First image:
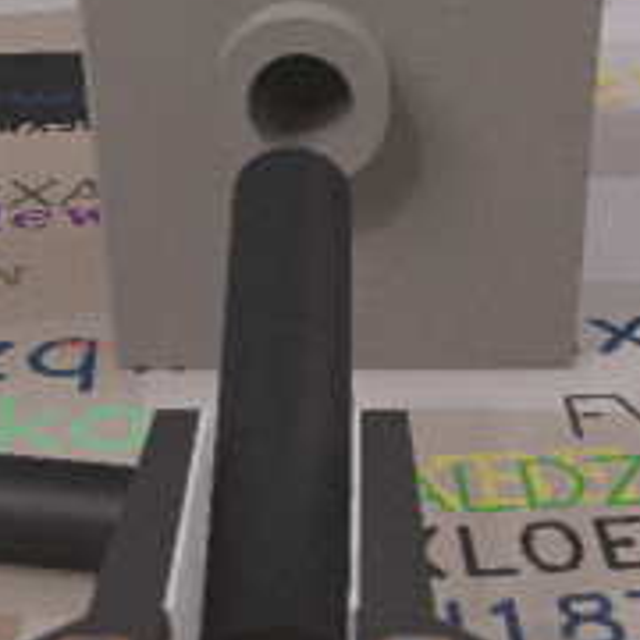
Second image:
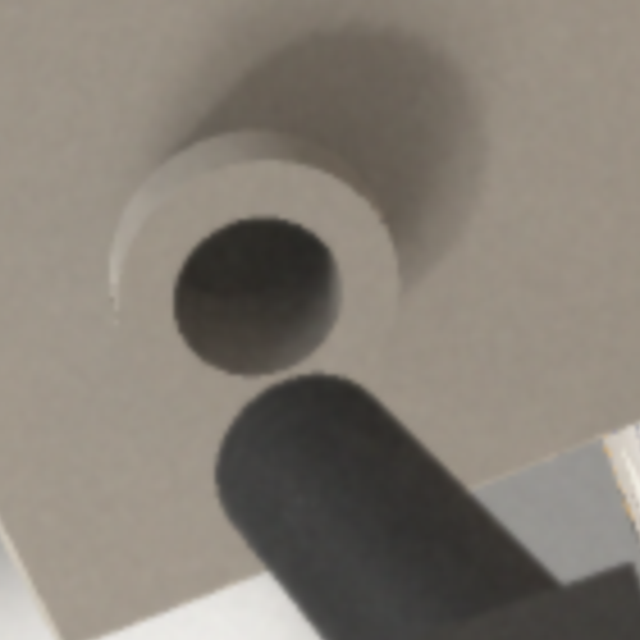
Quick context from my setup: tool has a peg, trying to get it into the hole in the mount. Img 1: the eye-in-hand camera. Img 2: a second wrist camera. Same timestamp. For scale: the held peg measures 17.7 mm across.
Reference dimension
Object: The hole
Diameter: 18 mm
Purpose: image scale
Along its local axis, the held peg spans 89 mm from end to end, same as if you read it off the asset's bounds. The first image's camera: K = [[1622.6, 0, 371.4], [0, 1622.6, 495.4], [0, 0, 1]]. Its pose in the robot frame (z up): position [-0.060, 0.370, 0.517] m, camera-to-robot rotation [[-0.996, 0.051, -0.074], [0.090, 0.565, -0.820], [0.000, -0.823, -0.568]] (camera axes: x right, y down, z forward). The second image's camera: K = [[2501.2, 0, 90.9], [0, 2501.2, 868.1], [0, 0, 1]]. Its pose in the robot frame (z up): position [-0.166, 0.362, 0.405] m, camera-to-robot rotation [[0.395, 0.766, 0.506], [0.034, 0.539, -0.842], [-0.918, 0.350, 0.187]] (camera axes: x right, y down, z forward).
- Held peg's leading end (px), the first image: [292, 196]
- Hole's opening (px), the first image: [300, 105]
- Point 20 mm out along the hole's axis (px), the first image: [295, 152]
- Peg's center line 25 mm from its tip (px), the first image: [288, 305]
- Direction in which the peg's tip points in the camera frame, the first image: [-0.01, -0.73, 0.68]
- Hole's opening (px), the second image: [258, 298]
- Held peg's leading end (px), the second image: [305, 463]
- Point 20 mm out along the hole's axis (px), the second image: [282, 383]
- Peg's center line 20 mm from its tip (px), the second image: [381, 549]
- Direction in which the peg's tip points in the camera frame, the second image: [-0.26, -0.51, 0.82]
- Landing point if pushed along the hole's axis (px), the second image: [257, 298]
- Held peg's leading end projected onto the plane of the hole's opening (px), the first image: [300, 105]
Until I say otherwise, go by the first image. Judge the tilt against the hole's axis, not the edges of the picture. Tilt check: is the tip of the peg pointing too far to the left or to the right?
left
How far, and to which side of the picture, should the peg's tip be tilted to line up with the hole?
2° to the right
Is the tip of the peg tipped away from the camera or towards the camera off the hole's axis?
Towards
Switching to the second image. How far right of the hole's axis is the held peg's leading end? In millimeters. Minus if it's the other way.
0.0
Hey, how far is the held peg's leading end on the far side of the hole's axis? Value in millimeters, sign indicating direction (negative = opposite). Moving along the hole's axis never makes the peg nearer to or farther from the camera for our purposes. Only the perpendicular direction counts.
0.0
